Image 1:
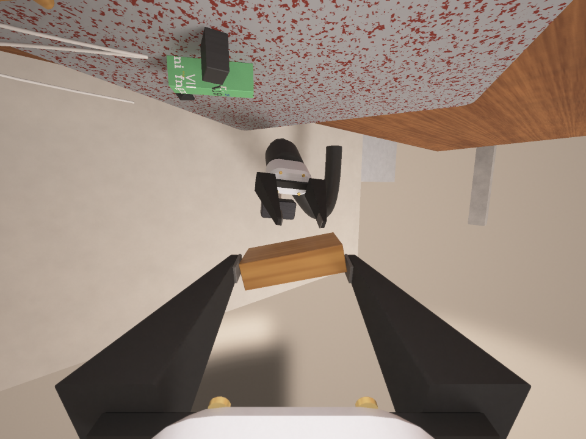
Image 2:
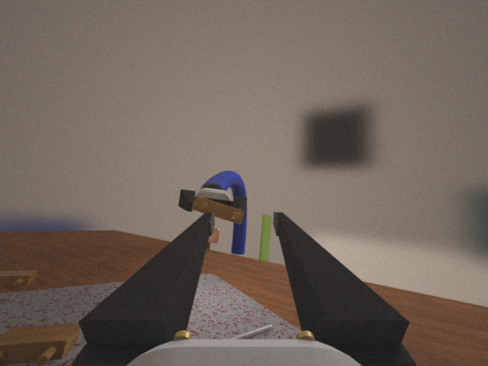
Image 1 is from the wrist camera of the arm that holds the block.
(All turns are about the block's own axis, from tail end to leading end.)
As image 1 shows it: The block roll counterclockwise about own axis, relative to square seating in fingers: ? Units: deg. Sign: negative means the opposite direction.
11
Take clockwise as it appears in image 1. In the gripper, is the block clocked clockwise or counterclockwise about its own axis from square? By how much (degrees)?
11° counterclockwise
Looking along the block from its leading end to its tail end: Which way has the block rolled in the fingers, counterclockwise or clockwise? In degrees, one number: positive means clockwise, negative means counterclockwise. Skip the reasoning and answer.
11
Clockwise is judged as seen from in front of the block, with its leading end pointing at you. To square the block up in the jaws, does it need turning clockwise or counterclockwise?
Counterclockwise
